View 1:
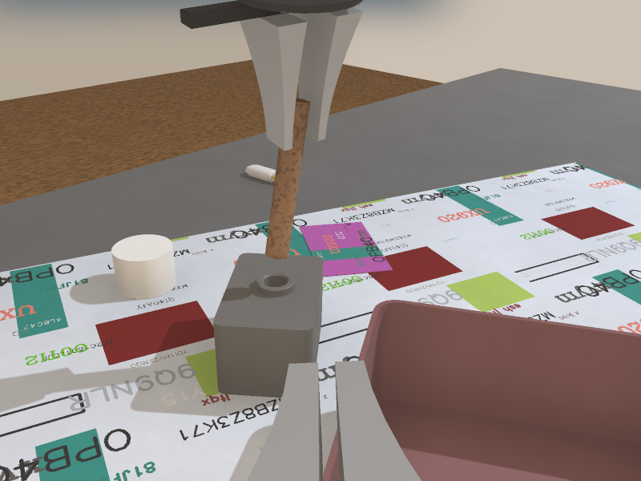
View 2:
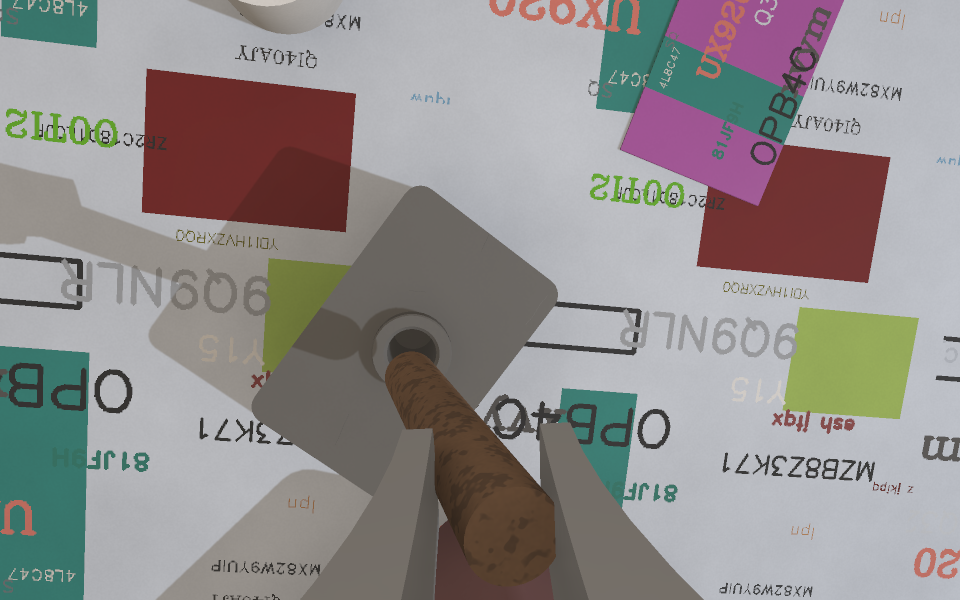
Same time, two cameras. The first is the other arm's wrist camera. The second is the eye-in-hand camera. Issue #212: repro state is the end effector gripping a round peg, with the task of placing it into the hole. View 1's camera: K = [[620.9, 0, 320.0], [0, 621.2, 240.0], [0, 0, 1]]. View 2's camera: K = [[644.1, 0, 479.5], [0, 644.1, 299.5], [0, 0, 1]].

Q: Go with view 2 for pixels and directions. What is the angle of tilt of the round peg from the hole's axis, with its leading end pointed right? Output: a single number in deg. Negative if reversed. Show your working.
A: Leading end at [410, 376]
50 mm back along its center line: [454, 444]
If it were straight, that would be at [405, 451]
The difference has a component of 48.5 px right
At about 5.85 px/mm, that's 48.5 / 5.85 = 8.3 mm
Its rear end leans asin(8.3 / 50) = 10° that way, so its leading end points left
Answer: -10

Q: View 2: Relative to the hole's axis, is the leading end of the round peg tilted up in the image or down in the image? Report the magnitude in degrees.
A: Down, 1°

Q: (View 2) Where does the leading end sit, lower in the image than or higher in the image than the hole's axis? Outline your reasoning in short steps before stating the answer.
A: Leading end at [410, 376], hole at [411, 353]
Gap along the axis ≈ 17.0 mm
Pushed straight in, it lands at [411, 361]
Its miss has a component of 7.1 px down in the image
Scale that way ≈ 3.58 px/mm
Offset = 7.1 / 3.58 = 2.0 mm
Answer: Lower
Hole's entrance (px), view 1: [275, 280]
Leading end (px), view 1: [276, 254]
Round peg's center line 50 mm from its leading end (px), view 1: [288, 165]
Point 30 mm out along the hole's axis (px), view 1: [274, 231]
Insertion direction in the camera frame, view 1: [-0.02, 0.90, 0.45]
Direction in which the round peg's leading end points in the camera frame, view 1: [-0.15, 0.93, 0.35]
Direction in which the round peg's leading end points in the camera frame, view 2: [-0.25, -0.12, 0.96]
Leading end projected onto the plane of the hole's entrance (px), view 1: [277, 281]

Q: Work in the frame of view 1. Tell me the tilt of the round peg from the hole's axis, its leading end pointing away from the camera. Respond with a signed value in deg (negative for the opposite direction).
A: -5

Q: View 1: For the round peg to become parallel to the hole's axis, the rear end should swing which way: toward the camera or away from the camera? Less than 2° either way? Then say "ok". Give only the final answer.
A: Toward
